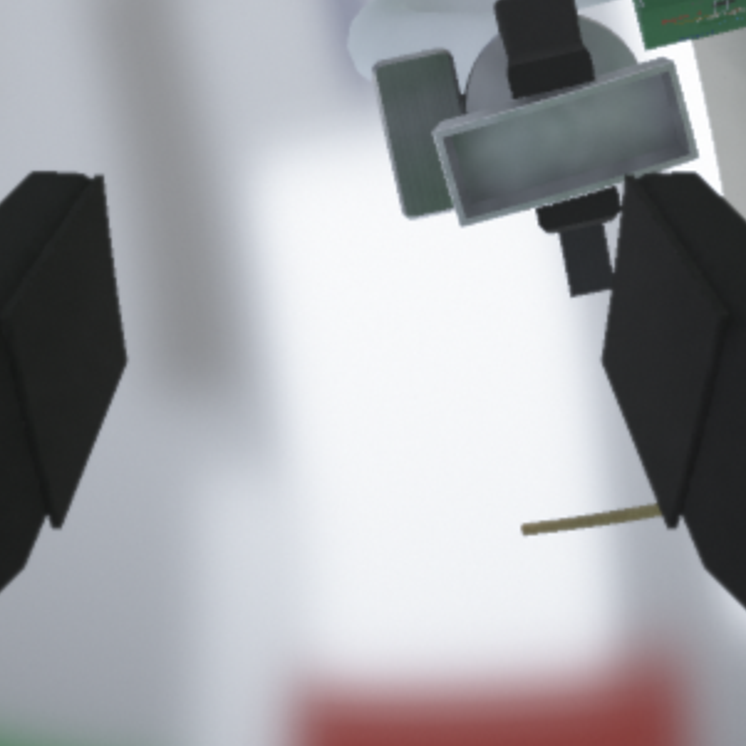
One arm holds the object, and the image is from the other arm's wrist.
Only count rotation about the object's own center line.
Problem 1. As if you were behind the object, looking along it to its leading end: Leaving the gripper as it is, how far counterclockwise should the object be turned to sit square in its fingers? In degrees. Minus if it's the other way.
4
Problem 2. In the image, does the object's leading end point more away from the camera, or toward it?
toward
